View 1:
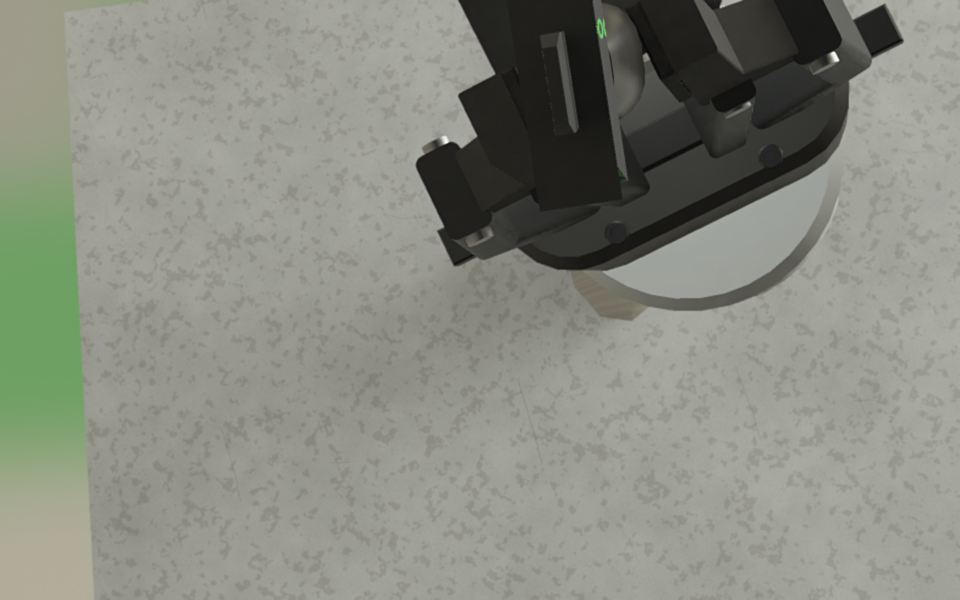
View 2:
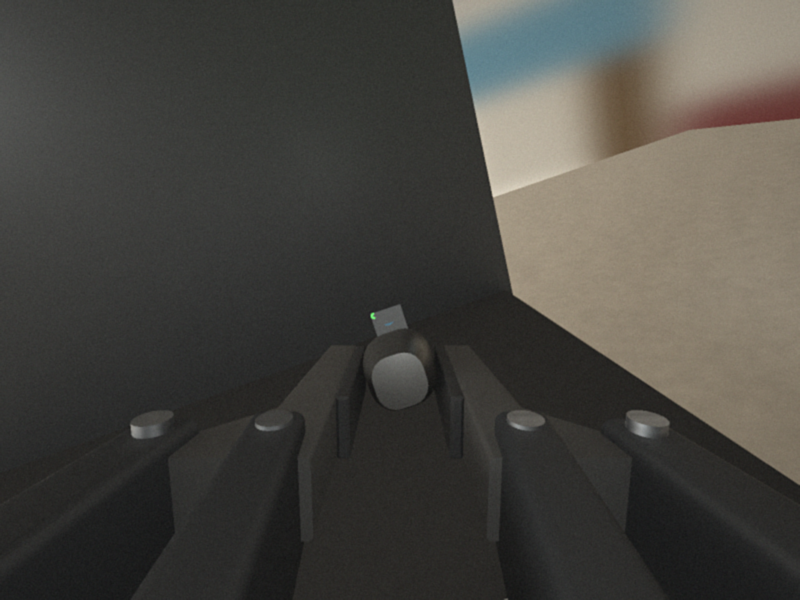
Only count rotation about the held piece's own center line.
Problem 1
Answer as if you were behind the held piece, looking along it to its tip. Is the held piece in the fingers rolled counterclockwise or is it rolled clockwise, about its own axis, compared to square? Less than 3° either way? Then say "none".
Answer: Counterclockwise

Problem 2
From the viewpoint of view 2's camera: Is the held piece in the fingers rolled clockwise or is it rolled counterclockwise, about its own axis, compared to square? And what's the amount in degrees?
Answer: Counterclockwise, 18°

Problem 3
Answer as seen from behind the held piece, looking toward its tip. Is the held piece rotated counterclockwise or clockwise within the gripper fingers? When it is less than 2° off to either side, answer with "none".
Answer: Counterclockwise
